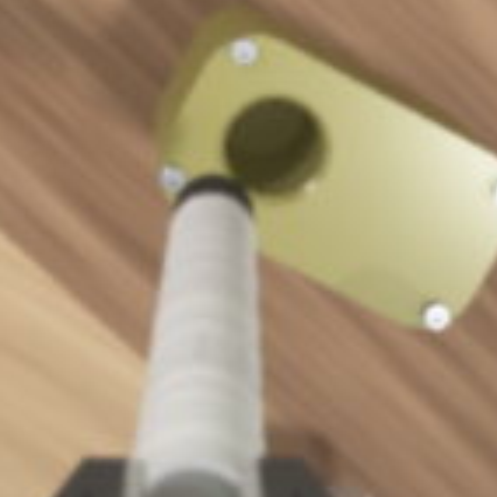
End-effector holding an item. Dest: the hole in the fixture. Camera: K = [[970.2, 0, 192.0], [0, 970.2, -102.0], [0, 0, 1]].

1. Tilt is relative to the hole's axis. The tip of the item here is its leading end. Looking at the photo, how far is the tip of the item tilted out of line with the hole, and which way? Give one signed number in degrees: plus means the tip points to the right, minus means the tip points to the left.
5°
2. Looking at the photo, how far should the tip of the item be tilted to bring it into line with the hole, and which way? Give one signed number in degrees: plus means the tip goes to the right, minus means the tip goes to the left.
-5°
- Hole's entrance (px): (274, 149)
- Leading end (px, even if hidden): (213, 210)
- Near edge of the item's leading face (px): (204, 178)
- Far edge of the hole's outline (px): (288, 197)
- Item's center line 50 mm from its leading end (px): (204, 359)
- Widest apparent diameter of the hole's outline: 102 px
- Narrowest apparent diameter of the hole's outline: 98 px
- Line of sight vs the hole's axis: 20 deg
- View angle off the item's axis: 23 deg
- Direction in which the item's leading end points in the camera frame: [0.05, -0.08, 1.00]
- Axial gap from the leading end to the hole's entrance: 23.1 mm
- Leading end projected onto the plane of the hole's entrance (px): (206, 167)
